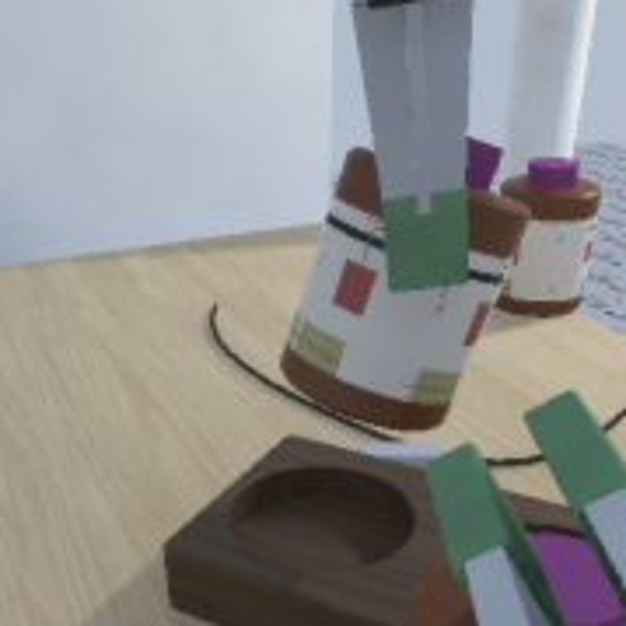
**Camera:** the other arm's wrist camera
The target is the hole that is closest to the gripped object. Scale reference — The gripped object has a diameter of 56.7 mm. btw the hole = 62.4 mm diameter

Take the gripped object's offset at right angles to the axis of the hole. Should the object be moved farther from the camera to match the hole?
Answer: No
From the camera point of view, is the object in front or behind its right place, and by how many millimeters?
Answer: Behind, 16.3 mm
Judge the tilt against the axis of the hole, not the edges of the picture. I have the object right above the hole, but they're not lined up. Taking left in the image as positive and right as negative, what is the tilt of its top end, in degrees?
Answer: -18°
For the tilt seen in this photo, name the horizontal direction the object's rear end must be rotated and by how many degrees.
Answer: Left, 18°
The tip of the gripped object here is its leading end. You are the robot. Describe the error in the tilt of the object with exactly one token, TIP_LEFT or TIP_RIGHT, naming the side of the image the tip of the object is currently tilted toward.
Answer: TIP_LEFT
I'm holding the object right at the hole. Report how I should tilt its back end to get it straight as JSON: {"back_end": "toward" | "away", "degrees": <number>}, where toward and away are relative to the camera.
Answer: {"back_end": "toward", "degrees": 8}
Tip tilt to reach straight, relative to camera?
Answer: 8° away from the camera.
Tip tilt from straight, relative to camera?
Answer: 8° toward the camera.
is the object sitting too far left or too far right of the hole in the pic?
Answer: too far right
